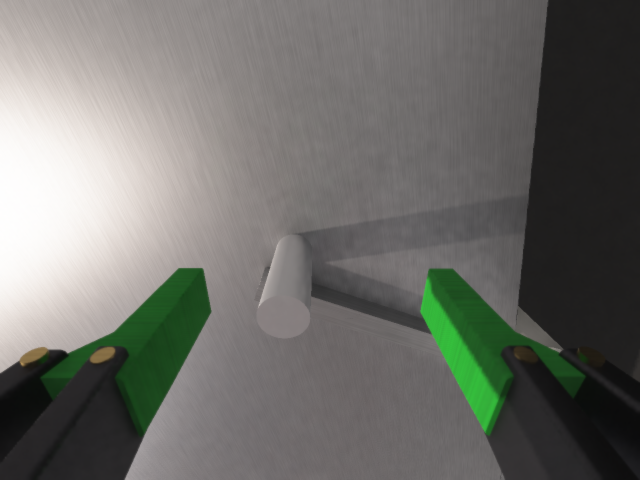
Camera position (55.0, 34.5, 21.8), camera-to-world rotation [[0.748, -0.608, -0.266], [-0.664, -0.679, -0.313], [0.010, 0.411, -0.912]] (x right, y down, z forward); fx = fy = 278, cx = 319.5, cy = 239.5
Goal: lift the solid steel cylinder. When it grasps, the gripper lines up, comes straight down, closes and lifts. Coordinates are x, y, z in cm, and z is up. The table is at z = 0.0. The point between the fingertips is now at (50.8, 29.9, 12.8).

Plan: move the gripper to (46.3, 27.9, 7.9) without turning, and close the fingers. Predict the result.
It's held firmly, and lifts cleanly.

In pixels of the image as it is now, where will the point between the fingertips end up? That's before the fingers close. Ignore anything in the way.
(283, 307)
